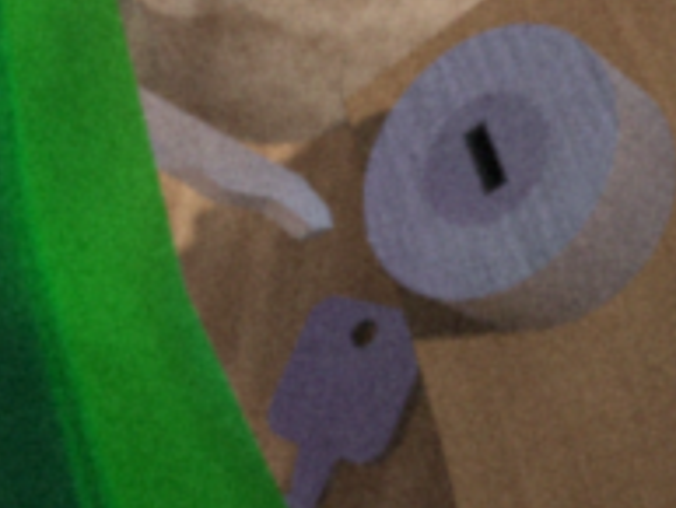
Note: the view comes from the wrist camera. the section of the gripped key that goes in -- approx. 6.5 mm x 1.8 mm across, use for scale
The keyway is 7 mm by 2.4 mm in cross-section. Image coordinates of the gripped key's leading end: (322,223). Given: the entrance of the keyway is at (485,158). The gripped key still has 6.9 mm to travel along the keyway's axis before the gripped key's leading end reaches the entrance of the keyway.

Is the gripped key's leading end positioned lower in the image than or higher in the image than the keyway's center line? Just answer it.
lower

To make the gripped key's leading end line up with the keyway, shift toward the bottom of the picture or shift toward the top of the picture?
up

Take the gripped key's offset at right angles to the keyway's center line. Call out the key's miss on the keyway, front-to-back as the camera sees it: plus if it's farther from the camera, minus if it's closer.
+6 mm

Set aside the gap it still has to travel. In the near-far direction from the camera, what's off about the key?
It's too far from the camera.
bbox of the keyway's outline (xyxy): [462, 120, 508, 197]
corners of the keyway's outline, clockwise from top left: (462,135), (484,120), (508,181), (485,197)
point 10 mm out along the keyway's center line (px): (422,118)
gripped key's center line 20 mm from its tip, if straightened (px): (163,139)
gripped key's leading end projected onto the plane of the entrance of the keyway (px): (368,246)
